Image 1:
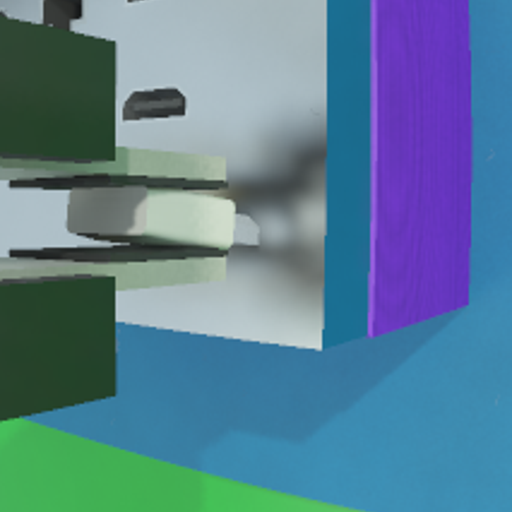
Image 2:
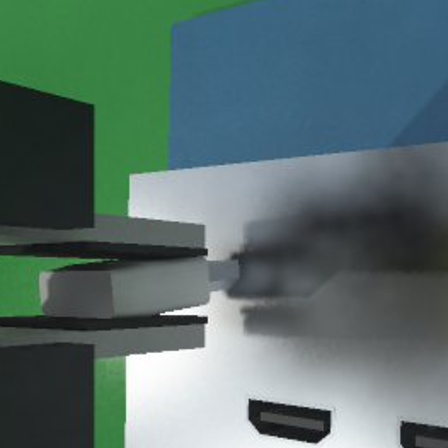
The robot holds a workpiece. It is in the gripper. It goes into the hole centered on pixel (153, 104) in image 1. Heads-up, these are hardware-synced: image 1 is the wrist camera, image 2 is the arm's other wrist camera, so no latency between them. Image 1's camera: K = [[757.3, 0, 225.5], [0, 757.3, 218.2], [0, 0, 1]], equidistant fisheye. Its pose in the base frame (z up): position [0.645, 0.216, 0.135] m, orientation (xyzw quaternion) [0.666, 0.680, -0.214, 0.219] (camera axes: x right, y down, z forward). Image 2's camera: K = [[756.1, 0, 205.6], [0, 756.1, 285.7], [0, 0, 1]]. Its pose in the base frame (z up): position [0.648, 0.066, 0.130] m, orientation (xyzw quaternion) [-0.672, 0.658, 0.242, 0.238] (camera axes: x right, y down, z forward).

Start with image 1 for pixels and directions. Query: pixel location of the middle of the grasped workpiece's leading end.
(223, 230)
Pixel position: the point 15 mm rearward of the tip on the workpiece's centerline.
(164, 220)
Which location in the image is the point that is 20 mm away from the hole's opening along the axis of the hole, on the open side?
(69, 89)
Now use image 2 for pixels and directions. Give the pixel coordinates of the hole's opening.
(287, 421)
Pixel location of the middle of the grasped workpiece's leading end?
(206, 274)
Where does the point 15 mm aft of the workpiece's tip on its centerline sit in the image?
(140, 284)
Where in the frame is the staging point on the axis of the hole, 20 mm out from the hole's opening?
(201, 443)
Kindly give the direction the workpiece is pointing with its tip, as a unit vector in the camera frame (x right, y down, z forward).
[0.64, -0.11, 0.76]
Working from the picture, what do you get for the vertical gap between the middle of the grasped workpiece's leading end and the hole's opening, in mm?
0
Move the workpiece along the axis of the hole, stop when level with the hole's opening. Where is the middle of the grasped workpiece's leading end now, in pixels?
(207, 274)
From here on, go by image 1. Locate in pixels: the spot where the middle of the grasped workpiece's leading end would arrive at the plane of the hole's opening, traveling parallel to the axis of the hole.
(225, 230)
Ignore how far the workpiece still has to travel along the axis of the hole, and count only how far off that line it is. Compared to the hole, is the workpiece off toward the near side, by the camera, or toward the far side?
Toward the near side, 18 mm.
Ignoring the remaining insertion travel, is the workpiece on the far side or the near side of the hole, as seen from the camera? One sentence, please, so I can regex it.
It is on the near side.
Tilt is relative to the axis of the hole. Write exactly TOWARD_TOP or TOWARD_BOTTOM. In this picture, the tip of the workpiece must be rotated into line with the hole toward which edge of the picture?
TOWARD_TOP
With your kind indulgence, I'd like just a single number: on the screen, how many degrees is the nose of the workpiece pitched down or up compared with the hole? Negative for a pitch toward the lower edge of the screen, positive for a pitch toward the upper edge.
-6°
